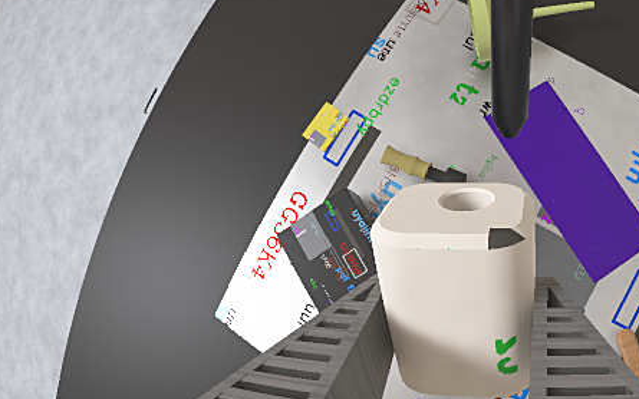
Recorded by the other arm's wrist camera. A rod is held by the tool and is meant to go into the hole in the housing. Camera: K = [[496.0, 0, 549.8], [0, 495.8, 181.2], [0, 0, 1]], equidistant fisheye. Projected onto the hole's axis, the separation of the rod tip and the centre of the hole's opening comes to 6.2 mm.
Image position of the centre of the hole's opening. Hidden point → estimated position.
(466, 198)
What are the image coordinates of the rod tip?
(509, 132)
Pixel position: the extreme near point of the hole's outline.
(465, 209)
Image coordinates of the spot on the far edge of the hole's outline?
(467, 189)
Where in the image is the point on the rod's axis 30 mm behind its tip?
(511, 11)
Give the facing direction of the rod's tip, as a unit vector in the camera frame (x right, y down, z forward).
[-0.06, 0.74, 0.67]
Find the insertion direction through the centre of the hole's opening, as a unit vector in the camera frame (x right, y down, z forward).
[0.00, 0.93, 0.38]
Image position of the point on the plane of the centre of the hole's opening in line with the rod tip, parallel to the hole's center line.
(510, 157)
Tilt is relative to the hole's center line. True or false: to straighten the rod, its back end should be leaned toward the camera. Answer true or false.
false
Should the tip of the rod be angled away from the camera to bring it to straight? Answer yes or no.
no
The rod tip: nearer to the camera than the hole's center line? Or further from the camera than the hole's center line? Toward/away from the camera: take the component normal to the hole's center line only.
further
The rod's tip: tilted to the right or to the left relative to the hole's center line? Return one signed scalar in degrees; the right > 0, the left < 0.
-0.9
